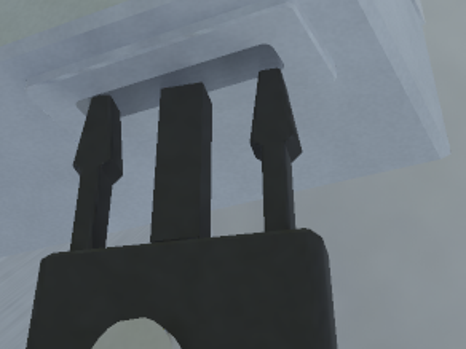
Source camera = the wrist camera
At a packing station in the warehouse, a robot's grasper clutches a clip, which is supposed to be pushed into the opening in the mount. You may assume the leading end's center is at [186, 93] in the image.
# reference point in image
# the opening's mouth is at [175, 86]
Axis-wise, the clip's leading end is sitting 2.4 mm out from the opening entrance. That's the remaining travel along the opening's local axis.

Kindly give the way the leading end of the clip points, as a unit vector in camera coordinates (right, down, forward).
[0.07, -0.73, 0.68]
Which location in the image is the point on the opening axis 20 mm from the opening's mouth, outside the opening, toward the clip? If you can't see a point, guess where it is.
[168, 209]
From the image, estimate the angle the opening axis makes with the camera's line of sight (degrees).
51°
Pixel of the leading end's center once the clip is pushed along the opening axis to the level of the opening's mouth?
[187, 80]
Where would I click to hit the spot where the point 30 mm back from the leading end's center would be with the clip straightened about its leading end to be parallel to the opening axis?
[178, 299]
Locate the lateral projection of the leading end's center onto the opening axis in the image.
[174, 99]
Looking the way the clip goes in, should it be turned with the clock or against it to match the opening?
Against it
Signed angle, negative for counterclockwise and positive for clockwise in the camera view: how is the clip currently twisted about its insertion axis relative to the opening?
11°
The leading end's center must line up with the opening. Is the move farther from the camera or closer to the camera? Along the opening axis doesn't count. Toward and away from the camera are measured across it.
farther
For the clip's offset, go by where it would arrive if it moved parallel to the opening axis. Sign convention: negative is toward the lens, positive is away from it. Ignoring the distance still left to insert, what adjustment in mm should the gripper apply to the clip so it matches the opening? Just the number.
1
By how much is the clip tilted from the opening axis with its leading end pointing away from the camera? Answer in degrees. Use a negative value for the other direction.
0
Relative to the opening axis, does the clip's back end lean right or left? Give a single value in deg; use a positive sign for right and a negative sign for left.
0
